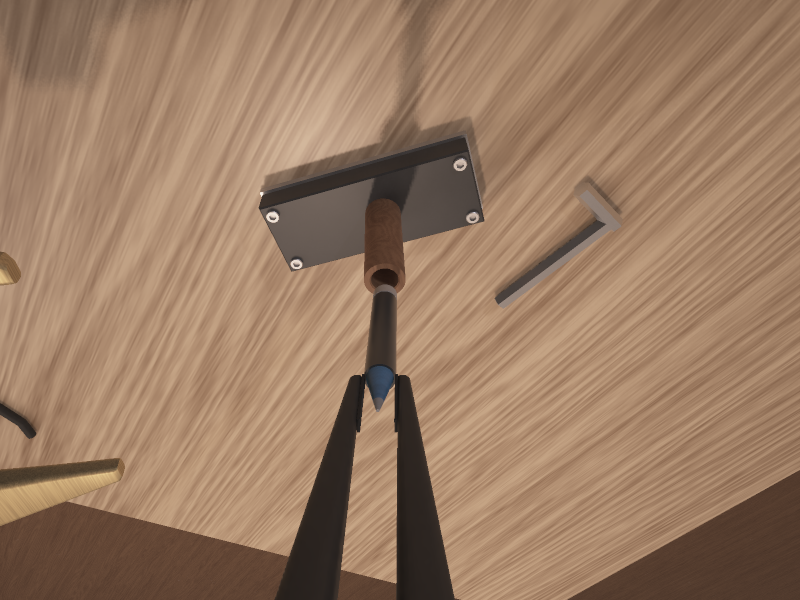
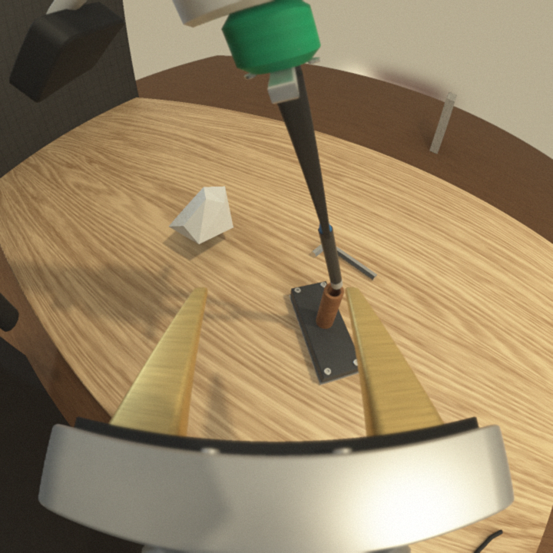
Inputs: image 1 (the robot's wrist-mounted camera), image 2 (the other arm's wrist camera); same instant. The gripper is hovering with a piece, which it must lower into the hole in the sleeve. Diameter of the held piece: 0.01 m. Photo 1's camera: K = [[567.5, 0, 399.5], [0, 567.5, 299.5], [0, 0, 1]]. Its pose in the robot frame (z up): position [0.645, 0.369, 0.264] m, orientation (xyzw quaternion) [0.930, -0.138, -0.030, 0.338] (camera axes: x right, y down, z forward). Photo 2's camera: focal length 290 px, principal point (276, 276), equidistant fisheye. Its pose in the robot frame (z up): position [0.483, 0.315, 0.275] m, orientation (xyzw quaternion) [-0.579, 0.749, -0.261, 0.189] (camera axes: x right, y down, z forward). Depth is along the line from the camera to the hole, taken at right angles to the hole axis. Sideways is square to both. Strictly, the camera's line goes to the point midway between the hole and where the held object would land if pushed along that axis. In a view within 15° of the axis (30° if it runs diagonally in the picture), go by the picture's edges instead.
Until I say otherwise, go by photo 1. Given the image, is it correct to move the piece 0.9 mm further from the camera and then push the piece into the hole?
No. That move goes the wrong way. Tilt the piece's tail end 17.0° further from the camera, pivoting on its leading end. Shift the piece 0.9 mm nearer to the camera. Then guide it straight in.
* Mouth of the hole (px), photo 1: (384, 280)
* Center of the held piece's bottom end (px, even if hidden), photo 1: (385, 294)
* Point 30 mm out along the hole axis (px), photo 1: (386, 328)
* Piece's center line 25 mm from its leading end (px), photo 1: (383, 319)
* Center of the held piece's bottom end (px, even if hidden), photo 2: (337, 284)
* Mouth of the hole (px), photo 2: (334, 290)
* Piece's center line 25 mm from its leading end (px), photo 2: (333, 267)
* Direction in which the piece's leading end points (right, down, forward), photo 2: [0.28, 0.56, 0.78]
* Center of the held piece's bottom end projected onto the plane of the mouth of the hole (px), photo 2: (335, 290)
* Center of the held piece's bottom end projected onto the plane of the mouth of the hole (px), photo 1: (384, 282)
